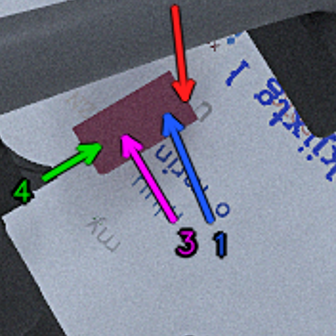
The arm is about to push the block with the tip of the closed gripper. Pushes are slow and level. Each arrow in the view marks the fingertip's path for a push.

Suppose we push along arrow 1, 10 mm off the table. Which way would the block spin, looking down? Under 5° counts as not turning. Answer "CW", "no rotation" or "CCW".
CCW
